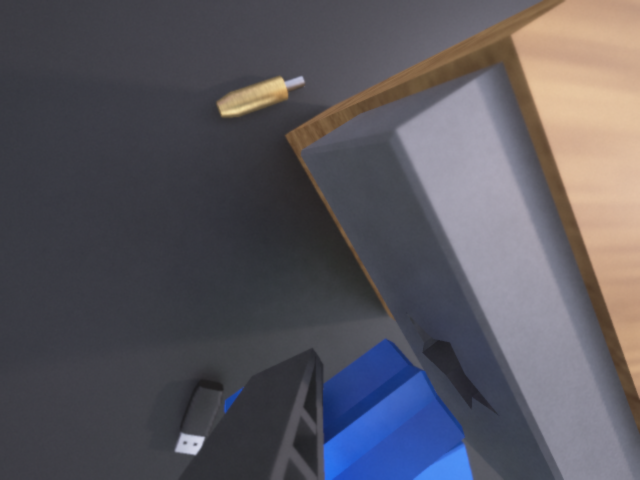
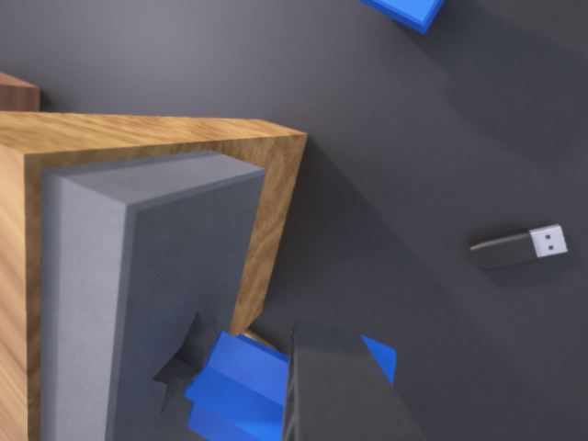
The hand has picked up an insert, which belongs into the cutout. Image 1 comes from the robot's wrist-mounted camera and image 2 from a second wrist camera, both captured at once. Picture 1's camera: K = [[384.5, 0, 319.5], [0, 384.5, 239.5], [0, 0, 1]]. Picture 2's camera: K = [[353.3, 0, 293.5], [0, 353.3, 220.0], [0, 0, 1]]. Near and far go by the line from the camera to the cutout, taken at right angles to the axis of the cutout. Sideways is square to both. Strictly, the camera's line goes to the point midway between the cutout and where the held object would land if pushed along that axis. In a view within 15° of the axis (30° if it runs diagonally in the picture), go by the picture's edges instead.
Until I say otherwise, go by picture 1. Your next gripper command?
It's lined up and straight, so slide it straight in.
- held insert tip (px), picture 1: (425, 385)
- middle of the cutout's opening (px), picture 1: (447, 365)
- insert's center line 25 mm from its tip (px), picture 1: (342, 449)
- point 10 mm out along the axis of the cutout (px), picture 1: (416, 389)
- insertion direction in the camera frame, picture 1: [0.82, -0.55, 0.15]
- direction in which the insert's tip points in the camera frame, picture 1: [0.82, -0.55, 0.15]
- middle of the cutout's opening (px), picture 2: (188, 357)
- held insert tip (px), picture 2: (209, 371)
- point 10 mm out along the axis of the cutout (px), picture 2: (218, 373)
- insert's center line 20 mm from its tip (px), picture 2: (274, 405)
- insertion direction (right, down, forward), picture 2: [-0.90, -0.34, 0.26]
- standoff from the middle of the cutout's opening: 8 mm
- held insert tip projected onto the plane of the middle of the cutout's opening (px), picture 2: (187, 359)
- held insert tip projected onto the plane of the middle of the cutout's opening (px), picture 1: (449, 366)
